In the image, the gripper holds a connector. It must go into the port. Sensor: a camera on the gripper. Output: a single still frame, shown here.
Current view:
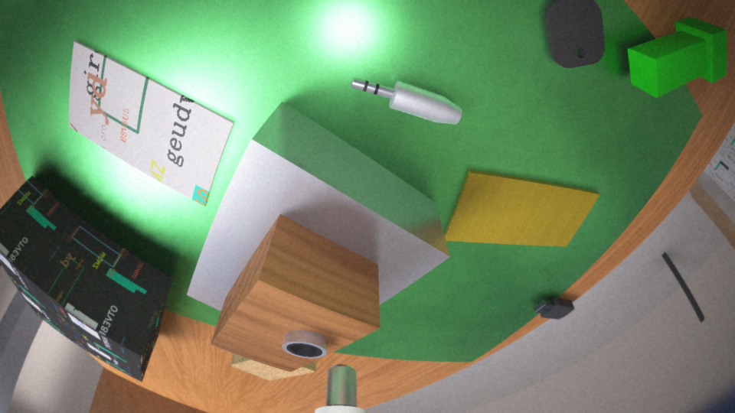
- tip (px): [341, 368]
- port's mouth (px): [304, 350]
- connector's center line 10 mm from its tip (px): [341, 399]
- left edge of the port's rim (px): [290, 348]
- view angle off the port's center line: 69°
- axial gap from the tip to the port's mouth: 7.3 mm
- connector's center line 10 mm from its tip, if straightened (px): [340, 400]
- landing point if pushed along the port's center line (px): [343, 346]
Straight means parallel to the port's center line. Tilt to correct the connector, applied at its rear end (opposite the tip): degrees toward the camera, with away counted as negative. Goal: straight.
-6°
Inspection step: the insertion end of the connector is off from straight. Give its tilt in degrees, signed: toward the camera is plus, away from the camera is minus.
-6°
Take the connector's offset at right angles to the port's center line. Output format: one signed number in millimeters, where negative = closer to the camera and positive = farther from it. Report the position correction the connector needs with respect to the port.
7.4
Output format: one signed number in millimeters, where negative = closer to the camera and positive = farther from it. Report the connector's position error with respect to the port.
-7.4
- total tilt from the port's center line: 6°
